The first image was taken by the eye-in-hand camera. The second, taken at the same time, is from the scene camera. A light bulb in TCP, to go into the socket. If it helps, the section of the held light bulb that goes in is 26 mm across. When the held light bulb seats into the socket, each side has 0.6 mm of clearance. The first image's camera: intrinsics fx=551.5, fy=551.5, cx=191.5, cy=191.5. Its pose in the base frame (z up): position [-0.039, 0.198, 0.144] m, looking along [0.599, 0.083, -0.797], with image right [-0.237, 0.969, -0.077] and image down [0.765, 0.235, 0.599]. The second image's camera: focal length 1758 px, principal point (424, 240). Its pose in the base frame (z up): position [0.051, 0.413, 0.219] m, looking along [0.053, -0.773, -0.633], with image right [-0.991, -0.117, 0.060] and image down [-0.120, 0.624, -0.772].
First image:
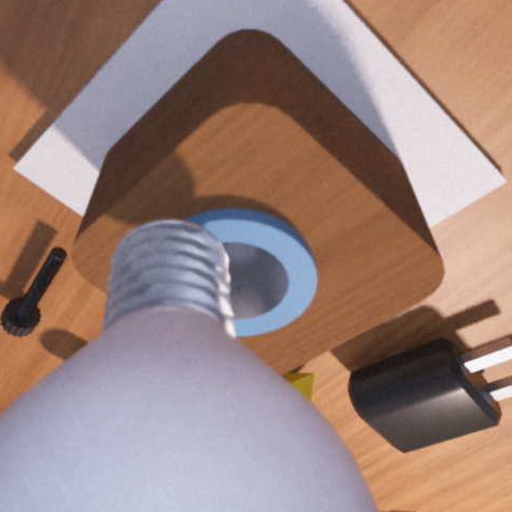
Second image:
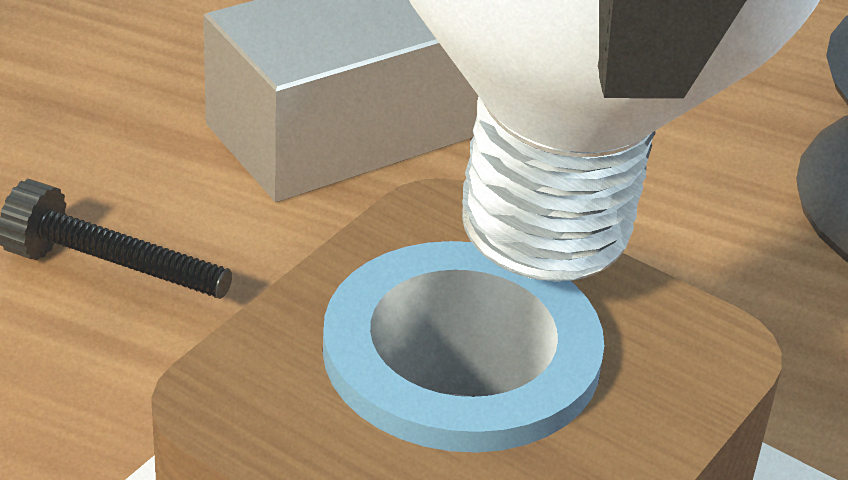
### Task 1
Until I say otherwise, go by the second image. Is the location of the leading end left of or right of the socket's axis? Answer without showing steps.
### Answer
Right
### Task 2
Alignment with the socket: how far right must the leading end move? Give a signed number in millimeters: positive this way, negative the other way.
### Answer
-10
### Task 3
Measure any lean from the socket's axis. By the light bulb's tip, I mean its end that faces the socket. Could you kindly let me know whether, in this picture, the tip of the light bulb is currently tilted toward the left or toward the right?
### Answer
The tip is tilted toward the left.
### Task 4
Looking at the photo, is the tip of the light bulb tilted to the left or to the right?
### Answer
To the left.
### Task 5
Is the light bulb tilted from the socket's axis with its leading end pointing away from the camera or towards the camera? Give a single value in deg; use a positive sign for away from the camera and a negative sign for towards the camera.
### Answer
4.6
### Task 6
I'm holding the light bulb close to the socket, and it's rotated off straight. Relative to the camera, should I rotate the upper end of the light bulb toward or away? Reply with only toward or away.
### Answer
away
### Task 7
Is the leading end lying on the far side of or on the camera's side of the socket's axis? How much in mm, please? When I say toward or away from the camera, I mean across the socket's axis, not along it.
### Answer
Far side, 17 mm
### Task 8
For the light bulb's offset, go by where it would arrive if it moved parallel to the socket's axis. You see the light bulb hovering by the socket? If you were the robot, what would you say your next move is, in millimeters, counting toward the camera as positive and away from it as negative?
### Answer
+17 mm
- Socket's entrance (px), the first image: (233, 283)
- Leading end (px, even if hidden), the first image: (170, 261)
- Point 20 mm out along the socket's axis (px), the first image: (231, 350)
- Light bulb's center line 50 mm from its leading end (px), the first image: (163, 491)
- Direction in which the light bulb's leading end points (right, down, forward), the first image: [-0.01, -0.58, 0.81]
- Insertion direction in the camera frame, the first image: [0.08, -0.60, 0.80]
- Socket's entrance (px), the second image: (464, 330)
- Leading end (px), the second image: (544, 224)
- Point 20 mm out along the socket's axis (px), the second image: (474, 222)
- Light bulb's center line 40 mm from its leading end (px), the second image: (587, 8)
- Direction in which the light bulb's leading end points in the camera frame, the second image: [-0.10, 0.71, 0.69]
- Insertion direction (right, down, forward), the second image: [-0.06, 0.77, 0.63]
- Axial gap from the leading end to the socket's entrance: 7 mm
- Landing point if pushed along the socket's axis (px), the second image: (539, 262)
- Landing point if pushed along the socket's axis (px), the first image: (173, 238)
